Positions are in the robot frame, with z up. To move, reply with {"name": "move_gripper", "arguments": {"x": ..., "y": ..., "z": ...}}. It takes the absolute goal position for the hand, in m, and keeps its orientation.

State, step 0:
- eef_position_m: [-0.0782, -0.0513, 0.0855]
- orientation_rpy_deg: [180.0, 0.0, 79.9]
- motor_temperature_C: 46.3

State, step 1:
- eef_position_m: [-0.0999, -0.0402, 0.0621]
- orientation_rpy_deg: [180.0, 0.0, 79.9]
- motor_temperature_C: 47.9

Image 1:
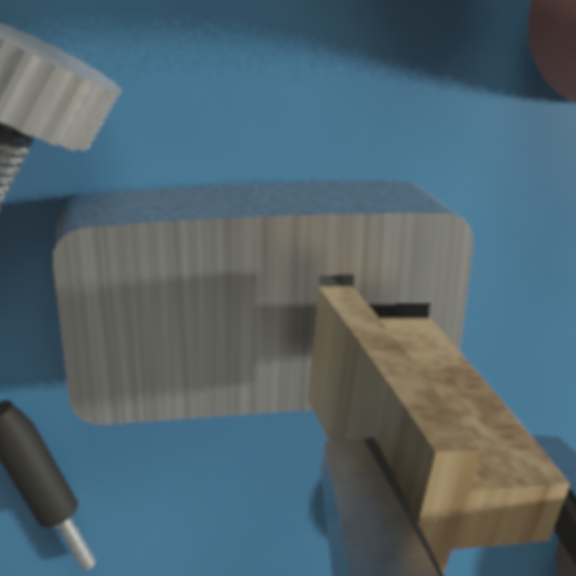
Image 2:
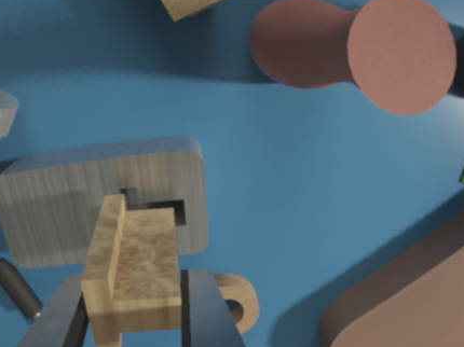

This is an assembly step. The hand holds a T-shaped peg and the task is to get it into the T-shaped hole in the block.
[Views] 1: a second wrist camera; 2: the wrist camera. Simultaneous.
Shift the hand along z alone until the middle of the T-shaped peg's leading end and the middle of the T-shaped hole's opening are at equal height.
{"name": "move_gripper", "arguments": {"x": -0.0999, "y": -0.0402, "z": 0.0532}}
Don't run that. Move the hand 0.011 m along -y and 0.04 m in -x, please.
{"name": "move_gripper", "arguments": {"x": -0.1399, "y": -0.0512, "z": 0.0621}}
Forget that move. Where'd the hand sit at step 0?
[-0.0782, -0.0513, 0.0855]
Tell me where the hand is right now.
[-0.0999, -0.0402, 0.0621]
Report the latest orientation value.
[180.0, 0.0, 79.9]
